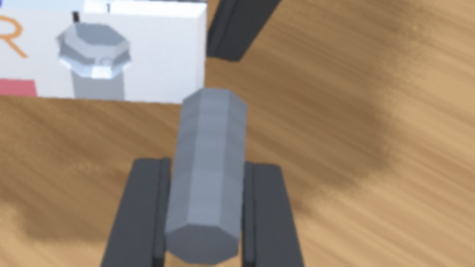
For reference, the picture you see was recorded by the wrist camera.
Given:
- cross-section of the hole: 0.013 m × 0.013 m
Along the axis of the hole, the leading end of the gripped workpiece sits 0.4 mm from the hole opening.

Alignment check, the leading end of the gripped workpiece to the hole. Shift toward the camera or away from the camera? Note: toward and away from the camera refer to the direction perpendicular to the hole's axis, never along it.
toward
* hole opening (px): (93,51)
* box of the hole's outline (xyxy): [57, 24, 129, 76]
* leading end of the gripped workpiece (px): (214,110)
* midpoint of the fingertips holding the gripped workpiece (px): (206,170)
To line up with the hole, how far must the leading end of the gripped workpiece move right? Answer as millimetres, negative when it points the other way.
-24
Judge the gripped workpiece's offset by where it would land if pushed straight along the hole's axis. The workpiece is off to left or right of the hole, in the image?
Right
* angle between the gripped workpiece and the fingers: 3°
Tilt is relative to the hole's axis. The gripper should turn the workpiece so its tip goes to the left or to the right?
So the tip goes to the left.
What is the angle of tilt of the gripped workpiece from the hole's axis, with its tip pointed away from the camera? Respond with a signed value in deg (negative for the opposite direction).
1
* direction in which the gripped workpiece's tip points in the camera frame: [0.07, -0.73, 0.68]
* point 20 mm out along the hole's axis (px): (77,133)
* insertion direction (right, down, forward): [0.03, -0.75, 0.66]
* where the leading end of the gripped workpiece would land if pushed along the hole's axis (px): (214,108)
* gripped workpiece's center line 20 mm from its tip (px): (206,190)
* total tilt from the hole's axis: 2°
